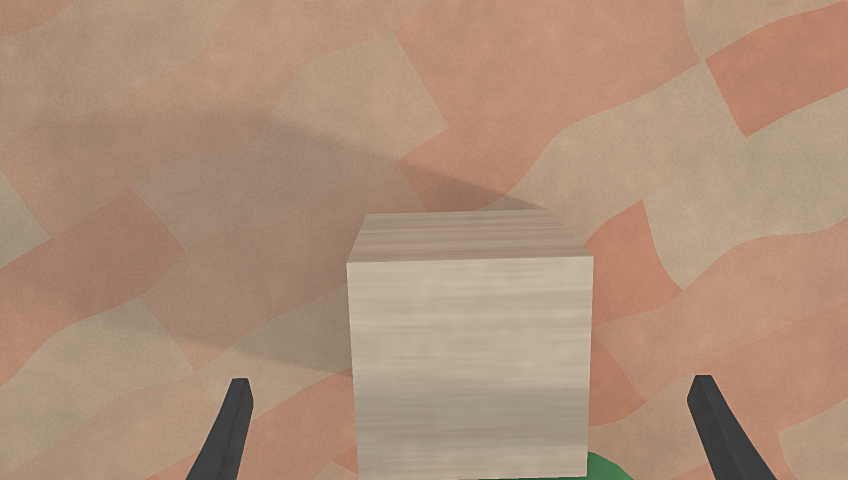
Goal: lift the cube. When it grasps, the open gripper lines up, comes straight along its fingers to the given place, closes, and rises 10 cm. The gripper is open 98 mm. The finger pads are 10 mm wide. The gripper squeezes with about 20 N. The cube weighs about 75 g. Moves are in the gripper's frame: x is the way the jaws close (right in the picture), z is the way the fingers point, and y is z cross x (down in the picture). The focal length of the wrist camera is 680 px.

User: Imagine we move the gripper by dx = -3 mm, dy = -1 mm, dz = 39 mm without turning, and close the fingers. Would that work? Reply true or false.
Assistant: true

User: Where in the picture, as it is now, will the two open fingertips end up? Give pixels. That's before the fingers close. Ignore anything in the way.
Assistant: (268, 271) and (635, 269)

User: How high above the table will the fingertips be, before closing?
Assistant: 8 mm
